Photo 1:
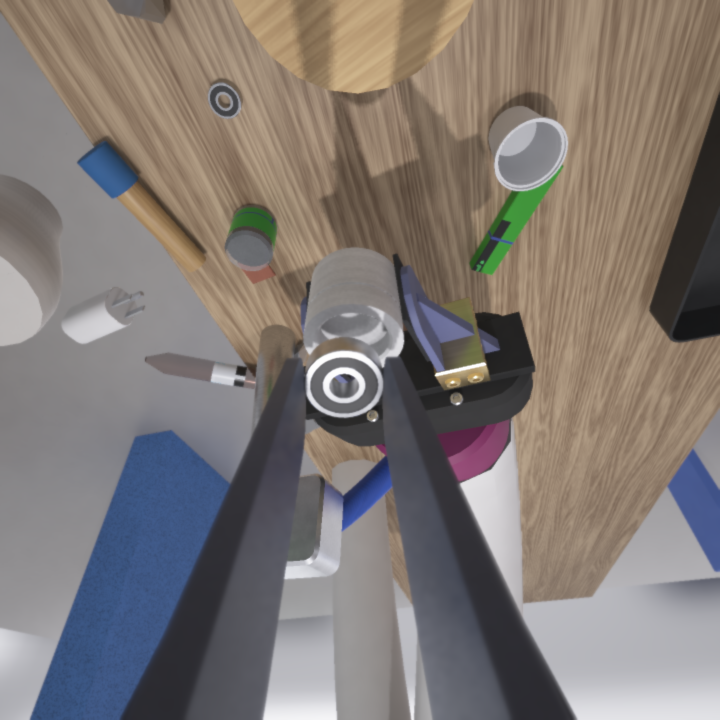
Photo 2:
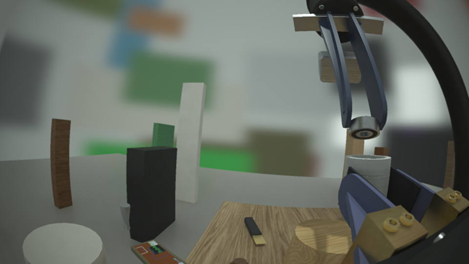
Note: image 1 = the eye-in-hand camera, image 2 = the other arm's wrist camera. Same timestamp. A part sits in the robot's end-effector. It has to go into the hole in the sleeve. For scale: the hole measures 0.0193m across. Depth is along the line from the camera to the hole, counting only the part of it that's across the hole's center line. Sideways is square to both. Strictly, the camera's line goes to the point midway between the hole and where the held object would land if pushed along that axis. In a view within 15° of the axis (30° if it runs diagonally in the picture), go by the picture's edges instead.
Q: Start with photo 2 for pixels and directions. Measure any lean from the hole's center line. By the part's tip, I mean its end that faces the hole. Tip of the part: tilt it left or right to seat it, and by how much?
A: Left by 2.9°
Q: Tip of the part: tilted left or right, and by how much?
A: Right by 2.9°
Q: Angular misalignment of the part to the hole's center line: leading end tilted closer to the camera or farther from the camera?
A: Closer
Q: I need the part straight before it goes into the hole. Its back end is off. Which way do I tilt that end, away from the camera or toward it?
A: Toward the camera.
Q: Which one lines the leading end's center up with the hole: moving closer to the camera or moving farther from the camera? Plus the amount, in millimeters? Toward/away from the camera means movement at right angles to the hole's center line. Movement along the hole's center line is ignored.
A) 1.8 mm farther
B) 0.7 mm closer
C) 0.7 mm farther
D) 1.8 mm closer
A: D
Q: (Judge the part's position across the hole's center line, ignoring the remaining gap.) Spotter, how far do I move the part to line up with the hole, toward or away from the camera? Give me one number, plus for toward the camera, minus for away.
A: +1.8 mm
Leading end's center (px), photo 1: (343, 370)
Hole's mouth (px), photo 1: (353, 341)
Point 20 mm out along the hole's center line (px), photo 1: (351, 404)
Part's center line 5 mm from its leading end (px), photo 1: (344, 382)
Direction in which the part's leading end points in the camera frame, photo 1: [-0.04, -0.50, 0.87]
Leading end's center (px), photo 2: (364, 134)
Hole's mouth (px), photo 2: (368, 156)
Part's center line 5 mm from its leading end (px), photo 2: (364, 125)
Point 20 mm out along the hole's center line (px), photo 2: (368, 119)
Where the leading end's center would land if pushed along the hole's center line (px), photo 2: (363, 156)
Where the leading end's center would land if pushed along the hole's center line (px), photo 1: (346, 335)
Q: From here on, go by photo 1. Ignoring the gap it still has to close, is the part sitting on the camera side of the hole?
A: Yes
